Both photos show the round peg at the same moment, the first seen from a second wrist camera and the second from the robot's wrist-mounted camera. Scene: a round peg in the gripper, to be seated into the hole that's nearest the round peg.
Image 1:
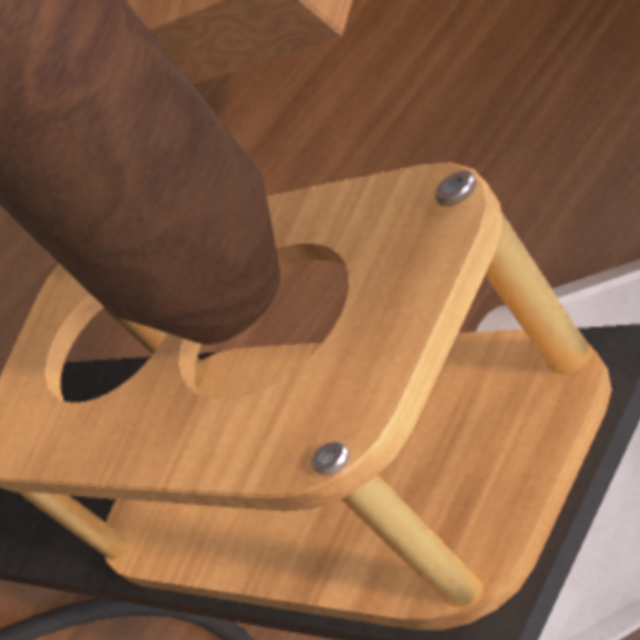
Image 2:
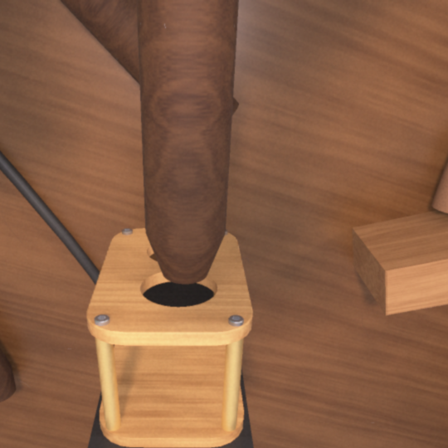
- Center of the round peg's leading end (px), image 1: (230, 299)
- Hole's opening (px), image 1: (258, 321)
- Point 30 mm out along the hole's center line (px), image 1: (137, 192)
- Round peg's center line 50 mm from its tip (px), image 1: (14, 59)
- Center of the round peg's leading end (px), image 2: (185, 273)
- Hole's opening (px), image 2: (178, 287)
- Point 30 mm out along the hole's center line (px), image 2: (178, 193)
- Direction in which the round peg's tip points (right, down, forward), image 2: [-0.01, 0.84, 0.54]
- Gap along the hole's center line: 3.2 mm
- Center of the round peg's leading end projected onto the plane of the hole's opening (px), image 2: (185, 281)
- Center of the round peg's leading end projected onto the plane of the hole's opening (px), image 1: (242, 311)
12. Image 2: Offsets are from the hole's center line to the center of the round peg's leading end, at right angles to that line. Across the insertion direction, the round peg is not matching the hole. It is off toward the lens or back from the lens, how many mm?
Back from the lens, 3.6 mm.
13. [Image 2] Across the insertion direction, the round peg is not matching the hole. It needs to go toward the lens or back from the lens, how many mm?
Toward the lens, 3.6 mm.
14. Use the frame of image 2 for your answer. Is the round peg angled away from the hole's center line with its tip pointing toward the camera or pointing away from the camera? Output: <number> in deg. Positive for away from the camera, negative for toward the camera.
1
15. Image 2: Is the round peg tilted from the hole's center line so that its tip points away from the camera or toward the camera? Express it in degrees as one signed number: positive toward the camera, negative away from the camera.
-1
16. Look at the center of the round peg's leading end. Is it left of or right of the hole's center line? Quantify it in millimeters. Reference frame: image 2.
Right, 2.0 mm
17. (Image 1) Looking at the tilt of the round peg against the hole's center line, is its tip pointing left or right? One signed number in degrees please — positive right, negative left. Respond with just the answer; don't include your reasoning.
-1
